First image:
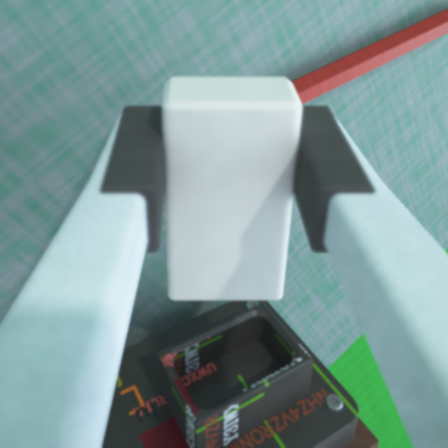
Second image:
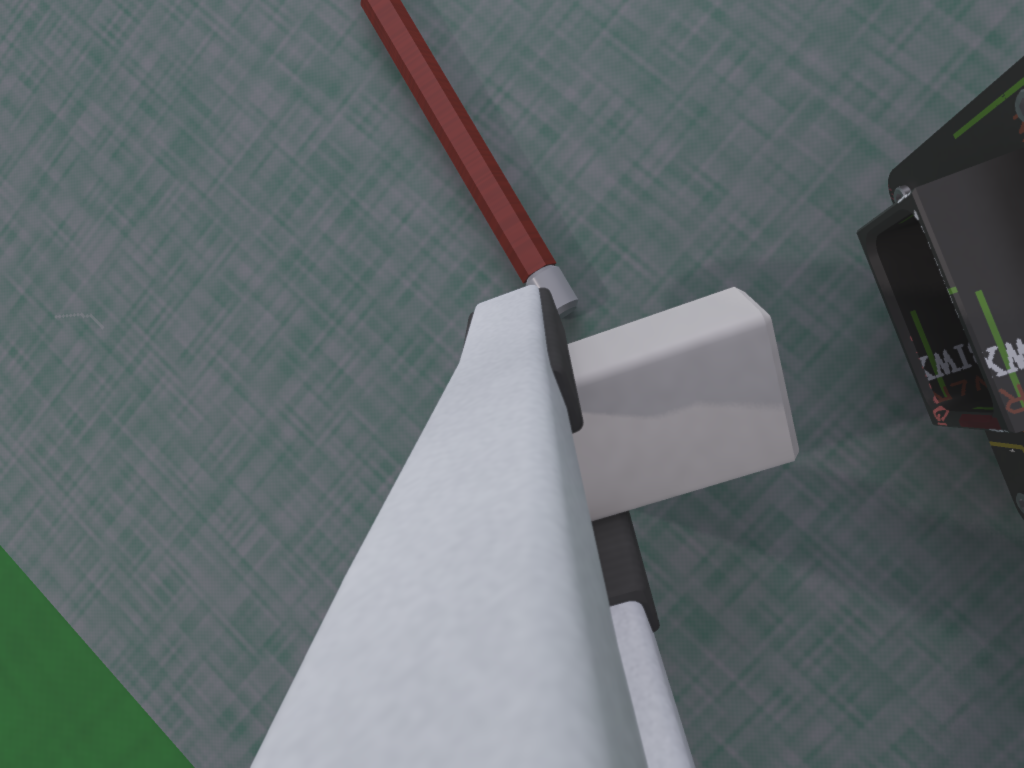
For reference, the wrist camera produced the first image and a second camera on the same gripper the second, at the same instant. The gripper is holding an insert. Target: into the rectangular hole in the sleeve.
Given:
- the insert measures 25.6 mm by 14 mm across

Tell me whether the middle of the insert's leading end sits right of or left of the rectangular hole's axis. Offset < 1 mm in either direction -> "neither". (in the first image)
left

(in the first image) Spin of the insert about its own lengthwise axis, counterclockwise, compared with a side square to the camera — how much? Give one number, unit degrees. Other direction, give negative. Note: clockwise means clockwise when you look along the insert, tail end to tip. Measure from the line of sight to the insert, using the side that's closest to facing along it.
5

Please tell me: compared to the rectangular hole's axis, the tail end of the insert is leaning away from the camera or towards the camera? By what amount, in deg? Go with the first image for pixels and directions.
0°

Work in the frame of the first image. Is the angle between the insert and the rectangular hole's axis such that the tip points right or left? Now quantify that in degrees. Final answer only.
1° left

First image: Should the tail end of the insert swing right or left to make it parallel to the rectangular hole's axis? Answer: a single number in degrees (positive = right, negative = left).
-1

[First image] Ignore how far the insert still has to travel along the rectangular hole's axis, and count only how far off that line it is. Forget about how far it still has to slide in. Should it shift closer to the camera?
Yes

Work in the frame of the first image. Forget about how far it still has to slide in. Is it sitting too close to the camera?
No

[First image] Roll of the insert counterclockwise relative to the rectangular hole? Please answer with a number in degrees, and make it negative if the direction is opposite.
-29

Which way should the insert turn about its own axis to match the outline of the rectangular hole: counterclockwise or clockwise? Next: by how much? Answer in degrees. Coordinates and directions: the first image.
29° counterclockwise
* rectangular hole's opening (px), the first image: (233, 355)
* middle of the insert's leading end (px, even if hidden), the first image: (223, 280)
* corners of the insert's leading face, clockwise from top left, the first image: (175, 263), (270, 263), (277, 300), (173, 300)
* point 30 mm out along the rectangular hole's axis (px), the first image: (235, 260)
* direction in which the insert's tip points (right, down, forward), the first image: [0.00, 0.90, 0.43]
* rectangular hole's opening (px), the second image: (923, 319)
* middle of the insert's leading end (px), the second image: (771, 371)
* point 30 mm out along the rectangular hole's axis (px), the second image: (712, 391)
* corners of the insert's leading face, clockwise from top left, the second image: (742, 290), (770, 316), (799, 452), (771, 416)
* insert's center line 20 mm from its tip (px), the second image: (643, 412)
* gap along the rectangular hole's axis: 20.4 mm
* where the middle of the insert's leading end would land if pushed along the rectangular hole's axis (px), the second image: (909, 324)
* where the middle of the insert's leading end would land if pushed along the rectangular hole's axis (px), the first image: (223, 341)

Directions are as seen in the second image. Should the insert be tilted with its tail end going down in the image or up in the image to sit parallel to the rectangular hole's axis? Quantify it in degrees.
1° down
